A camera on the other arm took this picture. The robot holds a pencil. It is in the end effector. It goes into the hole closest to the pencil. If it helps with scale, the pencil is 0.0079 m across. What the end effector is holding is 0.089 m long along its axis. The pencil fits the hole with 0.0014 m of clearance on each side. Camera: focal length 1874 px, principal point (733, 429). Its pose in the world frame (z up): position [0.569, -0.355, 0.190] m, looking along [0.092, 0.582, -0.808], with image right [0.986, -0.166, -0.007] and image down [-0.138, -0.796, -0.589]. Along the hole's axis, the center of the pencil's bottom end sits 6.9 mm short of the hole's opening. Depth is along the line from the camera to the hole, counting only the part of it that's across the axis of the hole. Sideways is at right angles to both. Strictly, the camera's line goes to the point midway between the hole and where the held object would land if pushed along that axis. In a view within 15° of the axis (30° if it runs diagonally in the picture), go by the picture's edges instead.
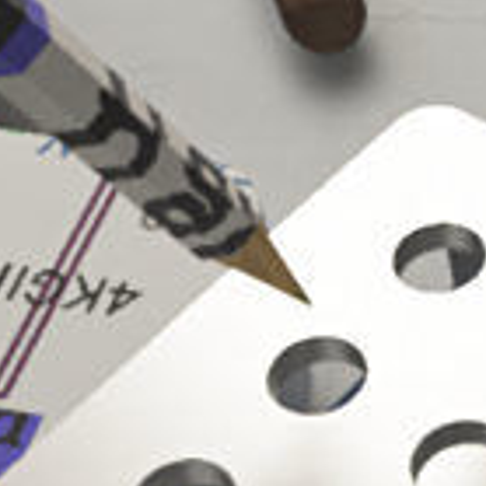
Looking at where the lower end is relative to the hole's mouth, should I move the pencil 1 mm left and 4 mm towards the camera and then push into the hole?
Not yet. Swing the pencil's top 21° right and 3° away from the camera, pivoting on its lower end. Then make that move, and guide it straight in.
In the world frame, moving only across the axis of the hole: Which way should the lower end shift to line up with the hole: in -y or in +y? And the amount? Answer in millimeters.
-y, 4 mm
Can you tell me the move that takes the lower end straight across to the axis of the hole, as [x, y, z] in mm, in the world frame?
[-0.8, -3.8, 0.0]
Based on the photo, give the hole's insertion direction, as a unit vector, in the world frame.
[0.00, 0.00, -1.00]
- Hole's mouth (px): (317, 374)
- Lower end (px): (311, 305)
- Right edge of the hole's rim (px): (365, 360)
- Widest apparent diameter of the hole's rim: 101 px
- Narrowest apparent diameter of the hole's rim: 76 px
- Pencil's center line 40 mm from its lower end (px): (71, 93)
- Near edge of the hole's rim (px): (328, 411)
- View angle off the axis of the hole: 40°
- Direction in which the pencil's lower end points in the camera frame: [0.33, 0.41, 0.85]
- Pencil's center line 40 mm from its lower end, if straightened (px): (225, 13)
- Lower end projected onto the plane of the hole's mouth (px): (323, 346)
